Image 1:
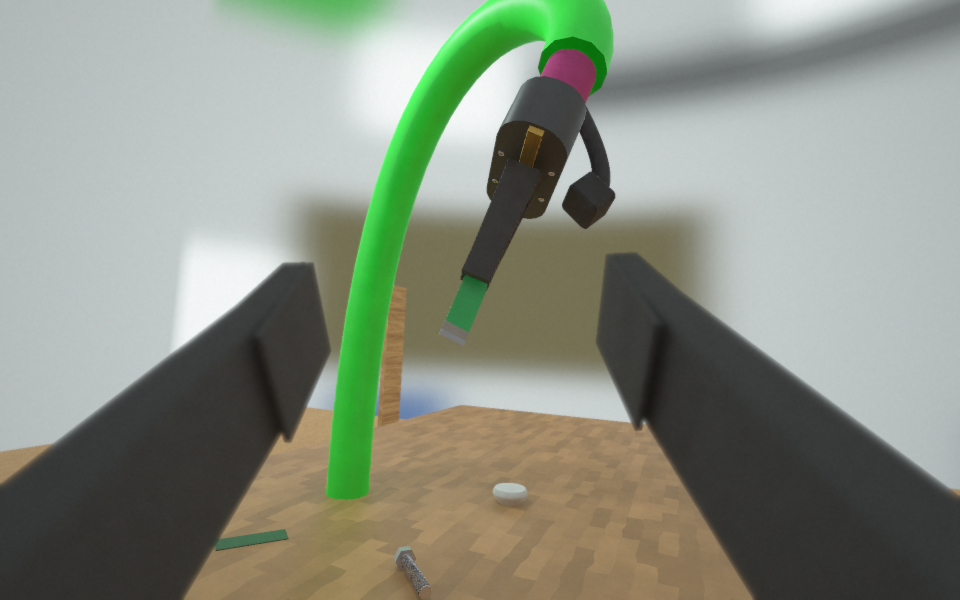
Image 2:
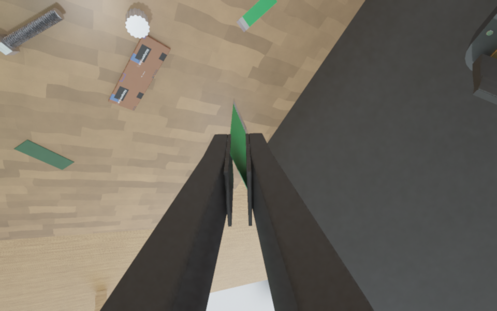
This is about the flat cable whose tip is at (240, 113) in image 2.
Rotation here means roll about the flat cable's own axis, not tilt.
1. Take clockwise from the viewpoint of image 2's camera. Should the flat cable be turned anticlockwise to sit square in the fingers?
No

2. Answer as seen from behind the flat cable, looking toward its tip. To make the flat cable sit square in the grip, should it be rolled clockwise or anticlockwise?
Clockwise

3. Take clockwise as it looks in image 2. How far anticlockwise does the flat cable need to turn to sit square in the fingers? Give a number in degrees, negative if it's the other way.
-20
